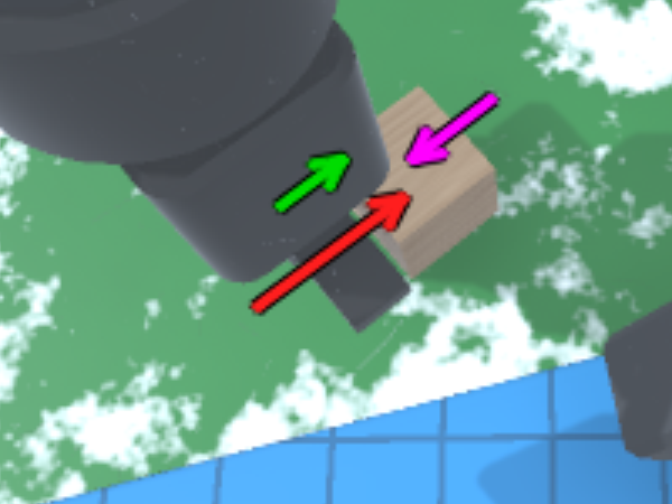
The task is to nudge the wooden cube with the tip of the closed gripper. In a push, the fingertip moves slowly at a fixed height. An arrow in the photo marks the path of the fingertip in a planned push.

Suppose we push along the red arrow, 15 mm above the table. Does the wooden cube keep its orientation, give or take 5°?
Yes

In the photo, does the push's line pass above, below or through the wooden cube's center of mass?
Through it

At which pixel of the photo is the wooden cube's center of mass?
(415, 184)

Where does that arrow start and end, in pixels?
From (257, 306) to (402, 198)
